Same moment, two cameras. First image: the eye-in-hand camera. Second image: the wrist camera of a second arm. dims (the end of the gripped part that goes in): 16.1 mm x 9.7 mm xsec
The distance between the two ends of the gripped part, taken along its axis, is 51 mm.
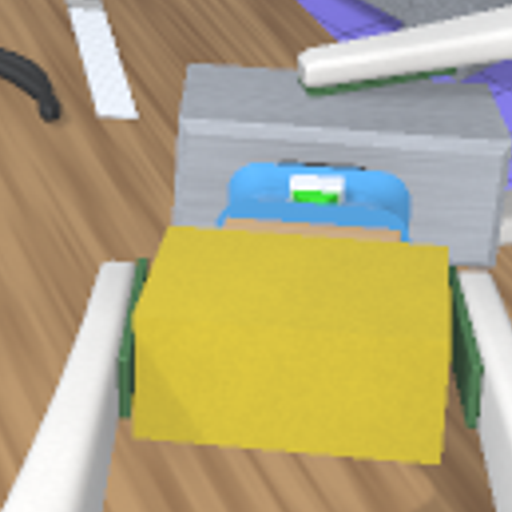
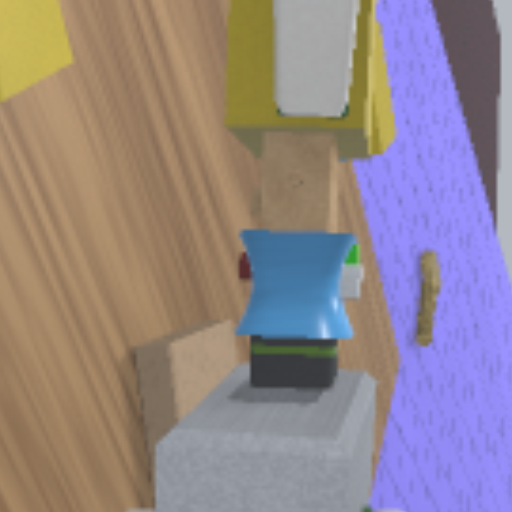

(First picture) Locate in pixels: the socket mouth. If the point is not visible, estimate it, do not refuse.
[318, 202]

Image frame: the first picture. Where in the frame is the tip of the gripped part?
[321, 193]

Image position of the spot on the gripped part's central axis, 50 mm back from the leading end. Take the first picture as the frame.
[288, 384]

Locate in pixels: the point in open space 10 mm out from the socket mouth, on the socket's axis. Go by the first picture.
[320, 232]

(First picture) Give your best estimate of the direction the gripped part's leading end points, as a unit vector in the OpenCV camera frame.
[0.10, -0.35, 0.93]

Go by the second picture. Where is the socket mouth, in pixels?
[279, 391]

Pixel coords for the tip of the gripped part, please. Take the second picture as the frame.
[294, 384]

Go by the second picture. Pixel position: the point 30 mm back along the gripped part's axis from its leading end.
[304, 137]

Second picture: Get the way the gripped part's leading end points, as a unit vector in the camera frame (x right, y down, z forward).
[-0.04, 1.00, 0.07]

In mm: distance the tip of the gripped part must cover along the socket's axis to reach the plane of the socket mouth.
1 mm

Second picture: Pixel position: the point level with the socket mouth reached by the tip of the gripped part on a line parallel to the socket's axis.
[294, 392]

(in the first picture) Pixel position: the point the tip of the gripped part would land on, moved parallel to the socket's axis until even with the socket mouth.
[321, 190]

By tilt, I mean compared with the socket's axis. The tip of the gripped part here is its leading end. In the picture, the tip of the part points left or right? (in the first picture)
right

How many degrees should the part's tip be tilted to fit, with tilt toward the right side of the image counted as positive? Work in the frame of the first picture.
-6.1°

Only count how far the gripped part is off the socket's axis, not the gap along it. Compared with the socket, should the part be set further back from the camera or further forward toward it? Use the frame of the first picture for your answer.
Further back

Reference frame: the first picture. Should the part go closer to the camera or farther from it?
Farther
